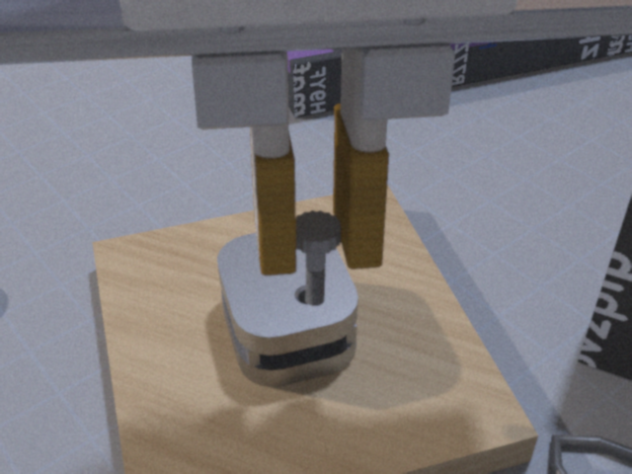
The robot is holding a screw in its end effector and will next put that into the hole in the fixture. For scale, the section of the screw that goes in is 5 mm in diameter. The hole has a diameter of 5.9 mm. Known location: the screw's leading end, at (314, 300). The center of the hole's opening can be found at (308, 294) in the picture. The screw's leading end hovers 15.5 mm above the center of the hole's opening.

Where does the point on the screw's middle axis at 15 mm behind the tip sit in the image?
(315, 255)
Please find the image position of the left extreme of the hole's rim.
(297, 294)
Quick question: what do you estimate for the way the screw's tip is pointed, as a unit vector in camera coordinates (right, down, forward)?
[-0.01, 0.77, 0.64]
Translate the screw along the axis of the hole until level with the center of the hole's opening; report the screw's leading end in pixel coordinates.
(315, 340)
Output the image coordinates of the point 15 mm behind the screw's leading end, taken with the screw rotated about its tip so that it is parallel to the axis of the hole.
(314, 256)
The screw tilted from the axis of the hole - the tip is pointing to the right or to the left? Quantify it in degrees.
Left, 1°
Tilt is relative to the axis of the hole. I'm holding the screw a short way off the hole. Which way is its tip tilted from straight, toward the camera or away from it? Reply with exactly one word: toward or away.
toward
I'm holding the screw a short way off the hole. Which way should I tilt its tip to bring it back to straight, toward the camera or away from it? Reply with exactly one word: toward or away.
away
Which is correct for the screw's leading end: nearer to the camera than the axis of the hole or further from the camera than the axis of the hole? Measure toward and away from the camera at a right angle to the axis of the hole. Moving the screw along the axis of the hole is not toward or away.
Nearer
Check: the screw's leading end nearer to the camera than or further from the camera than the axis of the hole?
Nearer
